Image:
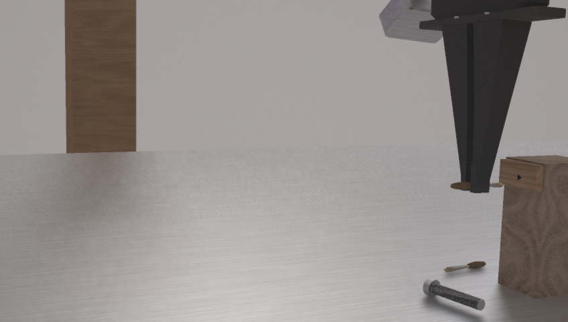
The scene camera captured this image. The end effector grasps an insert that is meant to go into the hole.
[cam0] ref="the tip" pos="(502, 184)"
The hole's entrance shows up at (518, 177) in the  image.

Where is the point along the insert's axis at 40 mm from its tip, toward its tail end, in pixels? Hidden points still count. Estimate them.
(456, 185)
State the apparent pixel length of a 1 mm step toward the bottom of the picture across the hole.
1.4
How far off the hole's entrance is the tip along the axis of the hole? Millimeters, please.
9.8 mm
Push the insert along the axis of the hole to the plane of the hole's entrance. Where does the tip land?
(512, 184)
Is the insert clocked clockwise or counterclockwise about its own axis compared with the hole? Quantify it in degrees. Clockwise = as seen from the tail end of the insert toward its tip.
Unclear from this view: probably between 51° clockwise and 15° counterclockwise. I'd look again from closer, or from another side.
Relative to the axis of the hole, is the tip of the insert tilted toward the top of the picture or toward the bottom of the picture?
down
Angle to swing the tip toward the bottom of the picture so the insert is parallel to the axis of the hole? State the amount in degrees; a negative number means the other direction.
-2
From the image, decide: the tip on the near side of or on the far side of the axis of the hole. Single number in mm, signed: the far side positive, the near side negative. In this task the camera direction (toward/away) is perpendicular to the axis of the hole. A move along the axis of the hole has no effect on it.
7.1
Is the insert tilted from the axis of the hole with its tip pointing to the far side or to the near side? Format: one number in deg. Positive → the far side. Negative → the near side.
-1
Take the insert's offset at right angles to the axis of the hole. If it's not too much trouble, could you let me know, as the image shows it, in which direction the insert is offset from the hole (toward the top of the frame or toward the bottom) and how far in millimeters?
Toward the bottom of the frame, 4.8 mm
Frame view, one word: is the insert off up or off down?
down
